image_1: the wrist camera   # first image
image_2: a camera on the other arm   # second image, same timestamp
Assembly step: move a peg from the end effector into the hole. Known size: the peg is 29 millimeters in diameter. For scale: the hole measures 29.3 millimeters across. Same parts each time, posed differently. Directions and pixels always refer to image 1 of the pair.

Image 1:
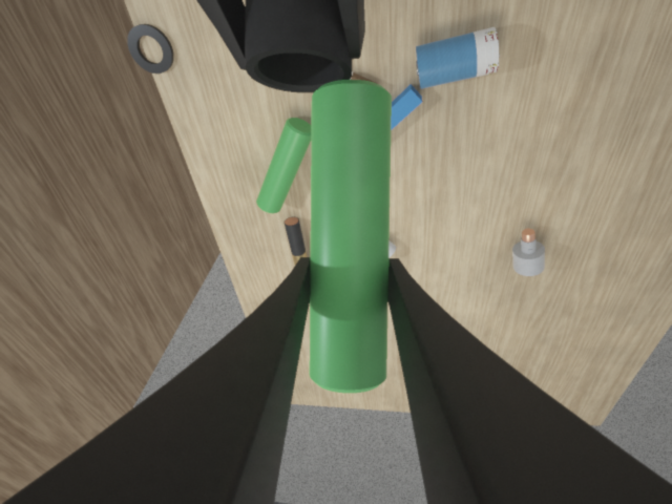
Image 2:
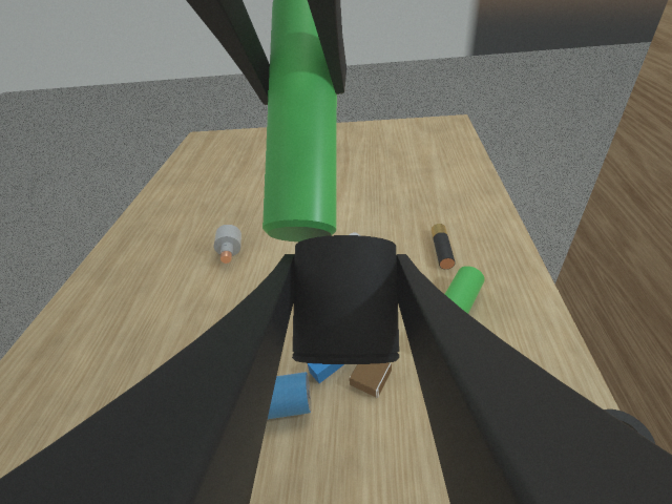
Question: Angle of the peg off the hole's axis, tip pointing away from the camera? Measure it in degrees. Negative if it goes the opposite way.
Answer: 0.0

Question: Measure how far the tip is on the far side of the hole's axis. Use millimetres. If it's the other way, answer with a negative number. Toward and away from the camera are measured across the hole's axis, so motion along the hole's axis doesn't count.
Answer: 0.3

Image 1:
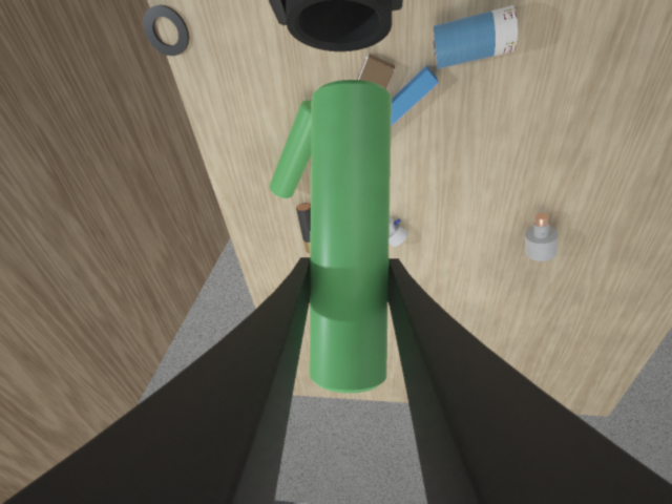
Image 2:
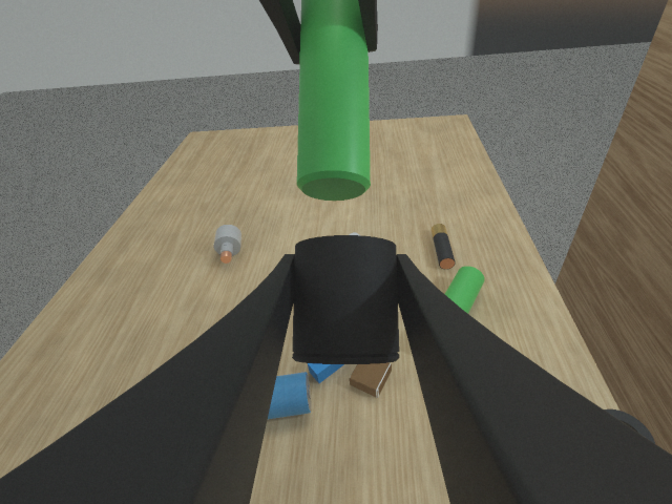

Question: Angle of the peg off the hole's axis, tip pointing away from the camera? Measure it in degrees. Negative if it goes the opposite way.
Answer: 0.0

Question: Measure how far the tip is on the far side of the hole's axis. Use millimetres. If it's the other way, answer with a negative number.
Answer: 0.4

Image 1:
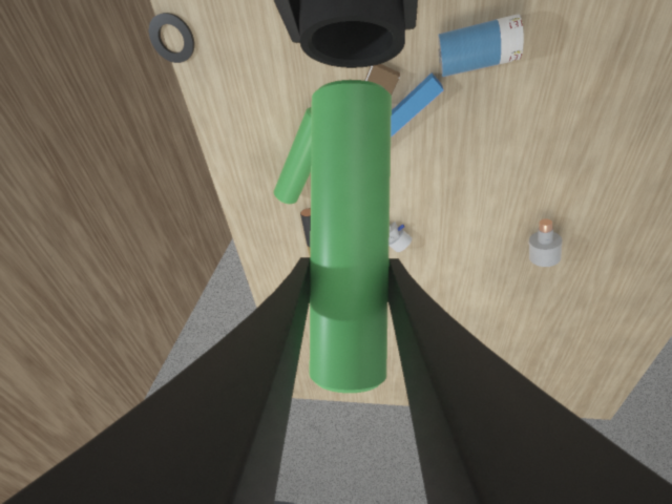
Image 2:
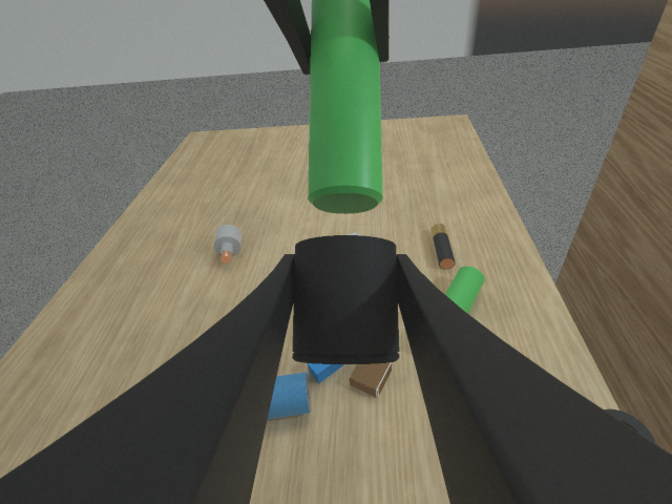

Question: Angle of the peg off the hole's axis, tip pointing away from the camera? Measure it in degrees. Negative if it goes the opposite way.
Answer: 0.0

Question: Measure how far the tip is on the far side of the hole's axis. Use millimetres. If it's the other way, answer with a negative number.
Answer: 0.0

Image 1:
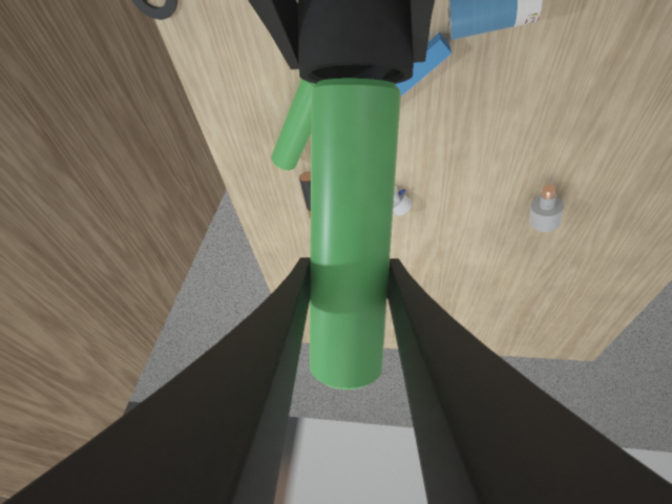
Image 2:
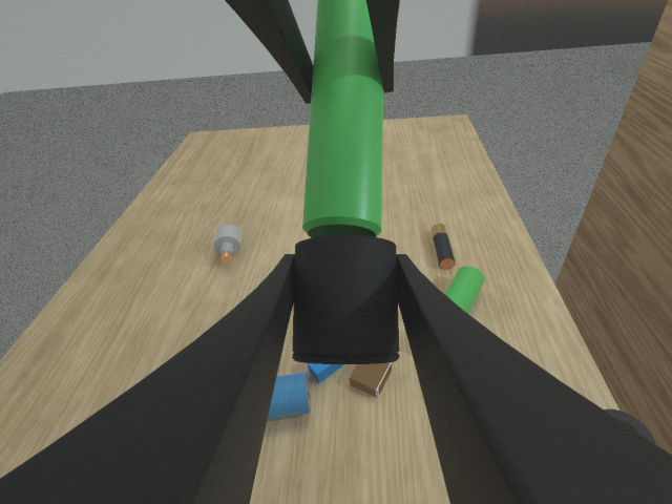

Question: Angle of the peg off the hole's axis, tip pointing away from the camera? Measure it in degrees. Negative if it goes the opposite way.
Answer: -3.4

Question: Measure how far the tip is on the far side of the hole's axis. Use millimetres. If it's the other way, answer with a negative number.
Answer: -5.4

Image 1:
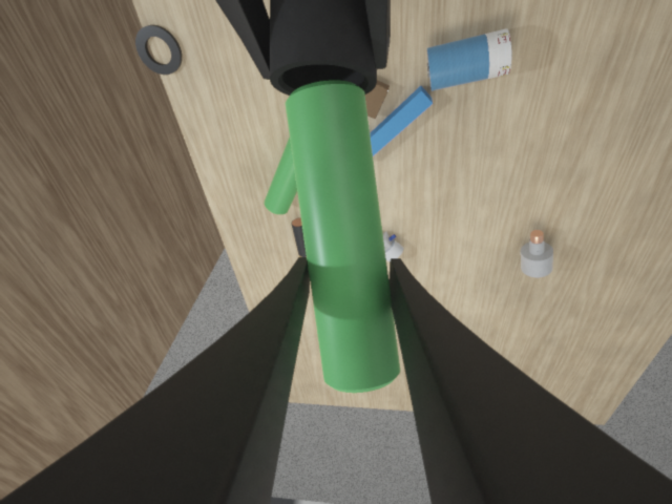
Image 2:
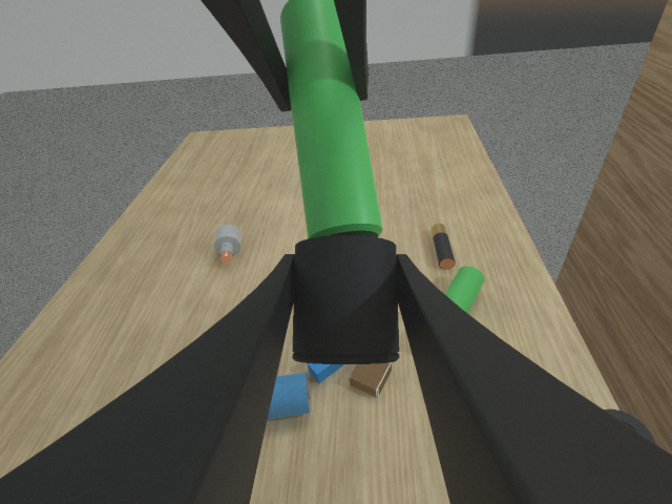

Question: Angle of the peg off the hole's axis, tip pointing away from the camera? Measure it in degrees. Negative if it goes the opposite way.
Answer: 0.6

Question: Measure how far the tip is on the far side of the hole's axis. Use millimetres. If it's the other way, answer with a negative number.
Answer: 2.2
